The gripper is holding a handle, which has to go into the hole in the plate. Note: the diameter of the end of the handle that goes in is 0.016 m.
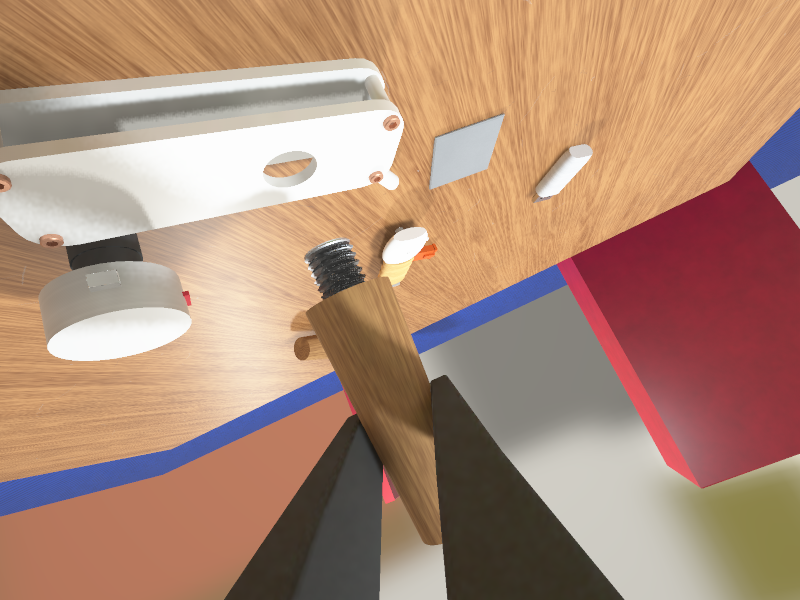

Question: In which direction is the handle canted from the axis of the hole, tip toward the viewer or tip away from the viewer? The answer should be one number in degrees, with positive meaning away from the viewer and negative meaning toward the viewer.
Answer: -11
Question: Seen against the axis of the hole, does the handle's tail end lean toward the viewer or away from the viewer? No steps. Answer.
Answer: Away
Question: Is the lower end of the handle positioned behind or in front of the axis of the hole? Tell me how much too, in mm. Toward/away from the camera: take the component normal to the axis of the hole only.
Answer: Behind, 6.6 mm
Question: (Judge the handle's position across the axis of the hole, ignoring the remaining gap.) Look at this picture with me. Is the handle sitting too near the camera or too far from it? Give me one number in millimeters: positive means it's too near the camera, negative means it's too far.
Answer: -6.6 mm
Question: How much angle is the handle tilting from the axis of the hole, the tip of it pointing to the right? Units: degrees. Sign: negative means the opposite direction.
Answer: -3
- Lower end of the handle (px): (326, 248)
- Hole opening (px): (290, 170)
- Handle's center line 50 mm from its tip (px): (392, 394)
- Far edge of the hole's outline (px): (296, 185)
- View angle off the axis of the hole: 54°
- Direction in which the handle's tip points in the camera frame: [-0.42, -0.91, 0.07]
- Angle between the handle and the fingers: 77°
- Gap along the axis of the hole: 26.4 mm
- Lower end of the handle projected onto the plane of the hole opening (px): (299, 180)
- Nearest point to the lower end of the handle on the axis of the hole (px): (318, 240)
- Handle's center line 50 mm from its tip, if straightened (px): (385, 397)
